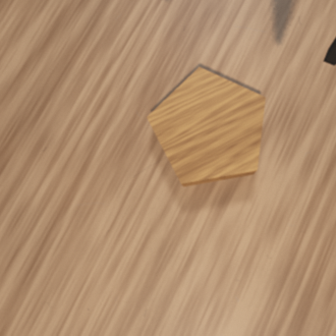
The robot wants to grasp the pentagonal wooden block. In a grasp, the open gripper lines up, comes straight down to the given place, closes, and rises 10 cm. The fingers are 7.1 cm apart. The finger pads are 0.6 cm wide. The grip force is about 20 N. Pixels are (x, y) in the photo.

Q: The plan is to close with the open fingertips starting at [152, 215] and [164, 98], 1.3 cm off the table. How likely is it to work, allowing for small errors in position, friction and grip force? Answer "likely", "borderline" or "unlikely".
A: unlikely
